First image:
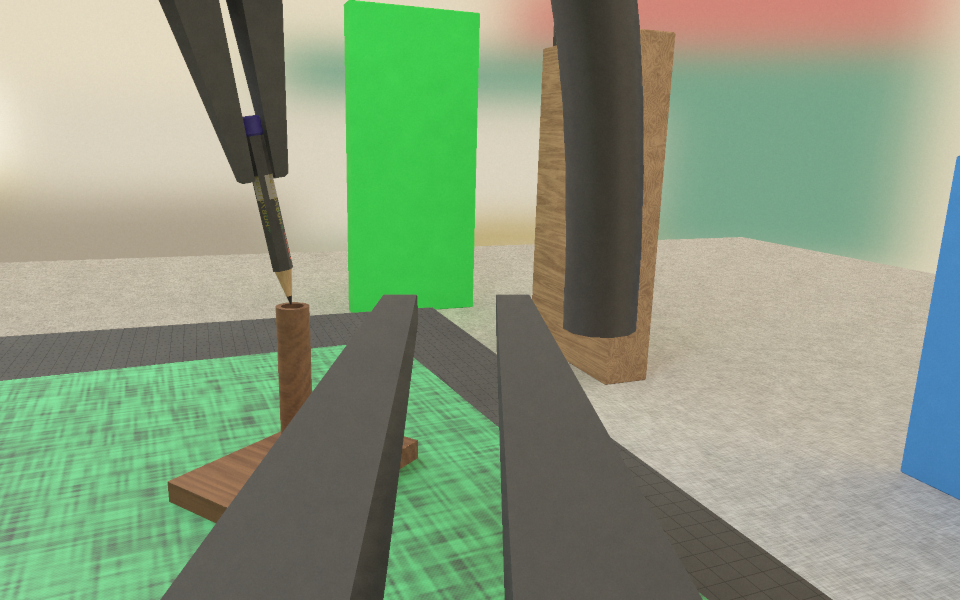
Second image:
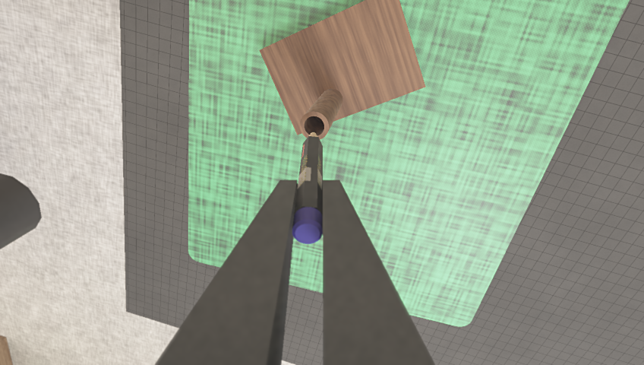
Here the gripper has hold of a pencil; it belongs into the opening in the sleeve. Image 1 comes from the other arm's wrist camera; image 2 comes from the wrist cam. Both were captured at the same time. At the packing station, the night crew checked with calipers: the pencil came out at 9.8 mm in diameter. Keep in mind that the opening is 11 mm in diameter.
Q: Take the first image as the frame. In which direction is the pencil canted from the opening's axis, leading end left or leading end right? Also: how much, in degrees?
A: Right, 10°
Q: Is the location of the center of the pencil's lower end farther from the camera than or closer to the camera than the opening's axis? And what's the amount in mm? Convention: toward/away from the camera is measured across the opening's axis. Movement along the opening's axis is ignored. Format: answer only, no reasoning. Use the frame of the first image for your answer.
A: Farther, 2.9 mm
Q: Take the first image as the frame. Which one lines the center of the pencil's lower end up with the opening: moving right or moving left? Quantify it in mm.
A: Right, 0.7 mm
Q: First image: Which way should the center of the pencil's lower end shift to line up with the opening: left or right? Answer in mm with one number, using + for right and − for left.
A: 0.7
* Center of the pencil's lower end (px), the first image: (291, 304)
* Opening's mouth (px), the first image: (292, 305)
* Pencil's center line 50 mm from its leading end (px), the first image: (267, 202)
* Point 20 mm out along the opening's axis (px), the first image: (291, 265)
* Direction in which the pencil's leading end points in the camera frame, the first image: [0.15, 0.96, 0.25]
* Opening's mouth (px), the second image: (314, 126)
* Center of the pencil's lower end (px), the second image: (313, 131)
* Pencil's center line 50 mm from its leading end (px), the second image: (310, 175)
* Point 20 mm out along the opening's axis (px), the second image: (306, 137)
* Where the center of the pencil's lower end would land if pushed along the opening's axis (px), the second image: (313, 131)
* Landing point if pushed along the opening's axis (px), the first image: (291, 304)
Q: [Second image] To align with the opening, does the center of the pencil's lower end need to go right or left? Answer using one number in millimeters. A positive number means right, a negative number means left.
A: 0.4
